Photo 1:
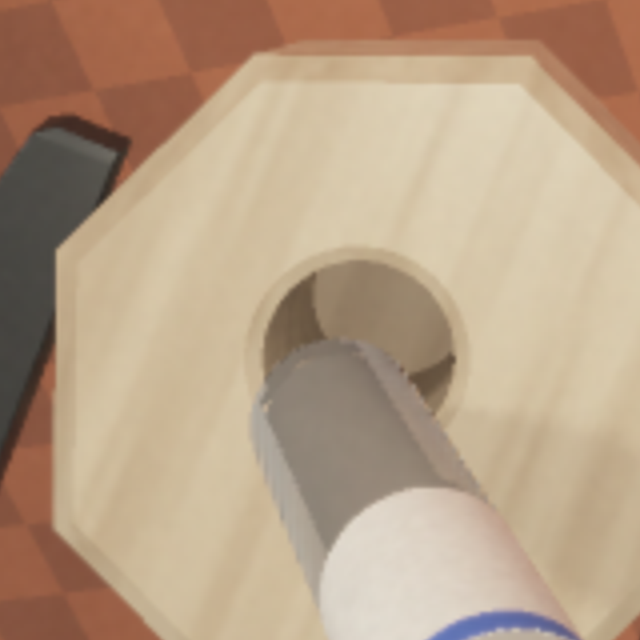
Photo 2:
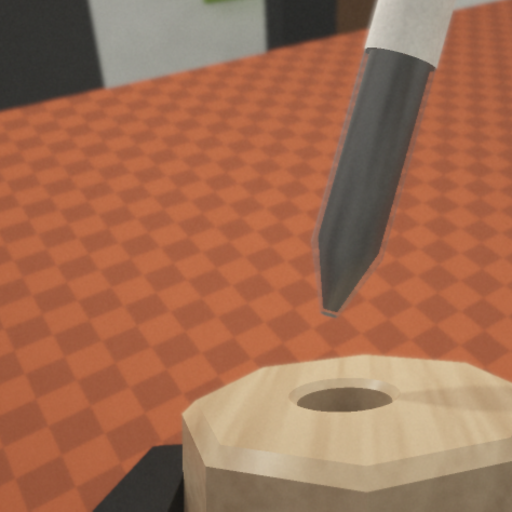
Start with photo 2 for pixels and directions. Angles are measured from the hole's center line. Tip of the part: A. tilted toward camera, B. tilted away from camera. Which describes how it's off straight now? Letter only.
B
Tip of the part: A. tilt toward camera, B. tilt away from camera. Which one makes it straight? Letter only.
A
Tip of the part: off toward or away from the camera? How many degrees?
Away, 2°
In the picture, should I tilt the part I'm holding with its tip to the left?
No
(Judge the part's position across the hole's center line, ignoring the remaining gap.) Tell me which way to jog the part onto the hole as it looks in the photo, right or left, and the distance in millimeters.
Right, 2.1 millimeters
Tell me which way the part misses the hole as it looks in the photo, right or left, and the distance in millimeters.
Left, 2.1 millimeters
